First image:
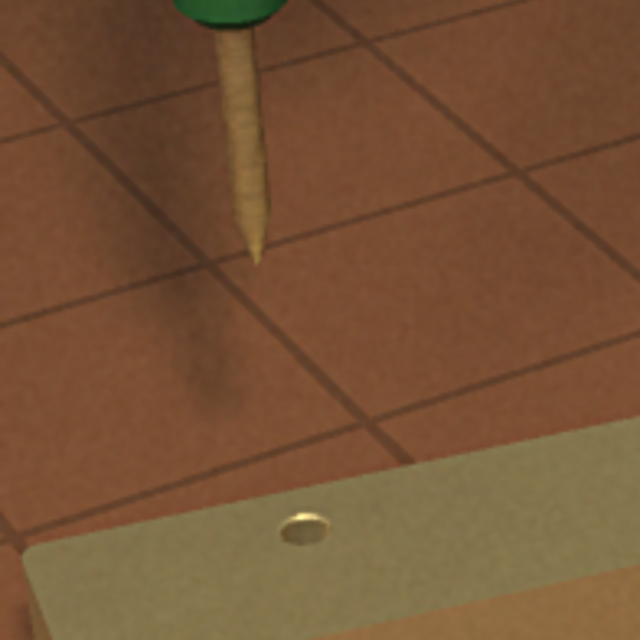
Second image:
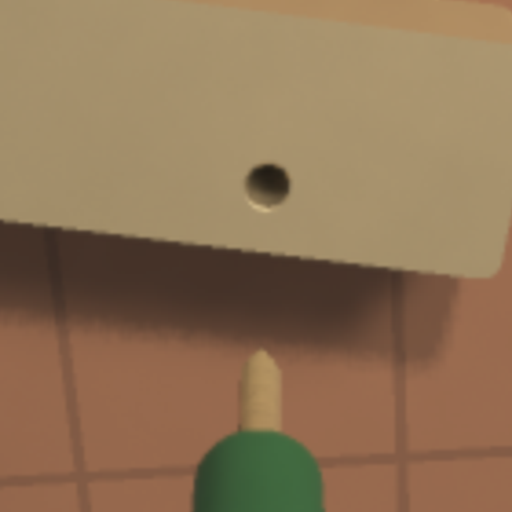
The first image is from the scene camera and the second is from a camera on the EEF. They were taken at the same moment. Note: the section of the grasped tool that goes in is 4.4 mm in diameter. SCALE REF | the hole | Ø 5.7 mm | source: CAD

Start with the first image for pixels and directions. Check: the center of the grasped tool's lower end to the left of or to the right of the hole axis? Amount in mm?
2.1 mm left
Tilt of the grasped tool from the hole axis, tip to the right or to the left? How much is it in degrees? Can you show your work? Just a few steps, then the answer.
Tip at (256, 263)
30 mm back along its center line: (234, 31)
If it were straight, that would be at (231, 32)
The difference has a component of 3.2 px to the right
At about 9.24 px/mm, that's 3.2 / 9.24 = 0.3 mm
Its tail end leans asin(0.3 / 30) = 1° that way, so its tip points to the left
Final answer: 1° left
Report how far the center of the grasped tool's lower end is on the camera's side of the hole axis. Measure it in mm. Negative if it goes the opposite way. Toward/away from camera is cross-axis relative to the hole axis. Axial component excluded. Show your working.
The first image: tip at (256, 263), hole at (304, 529)
The second image: tip at (260, 352), hole at (267, 187)
Let g be the gap along the axis, d the offset away from the first image's camera, and s the offset to the right in the first image
s ≈ -2.1 mm
In the first image it looks 31.3 mm out along the axis: 0.83 g + 0.56 d = 31.3
In the second image it looks 18.5 mm out along the axis: 0.29 g + 0.89 d - 0.34 s = 18.5
Solving: g = 31.1 mm, d = 9.9 mm
Final answer: -9.9
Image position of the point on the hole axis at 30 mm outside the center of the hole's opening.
(281, 314)
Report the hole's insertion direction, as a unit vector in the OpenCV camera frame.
[-0.04, 0.83, 0.56]
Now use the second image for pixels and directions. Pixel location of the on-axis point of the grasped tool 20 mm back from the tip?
(259, 425)
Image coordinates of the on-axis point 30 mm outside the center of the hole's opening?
(270, 266)
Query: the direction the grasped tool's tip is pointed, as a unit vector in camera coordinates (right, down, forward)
[0.01, -0.48, 0.88]
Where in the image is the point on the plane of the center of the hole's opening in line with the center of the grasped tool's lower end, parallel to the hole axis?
(259, 260)
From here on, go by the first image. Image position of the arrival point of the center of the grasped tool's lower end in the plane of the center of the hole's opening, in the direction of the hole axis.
(281, 486)
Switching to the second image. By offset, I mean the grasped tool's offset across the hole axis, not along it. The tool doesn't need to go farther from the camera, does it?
No, it doesn't.
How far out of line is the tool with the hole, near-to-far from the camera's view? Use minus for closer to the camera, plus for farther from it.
+9.8 mm
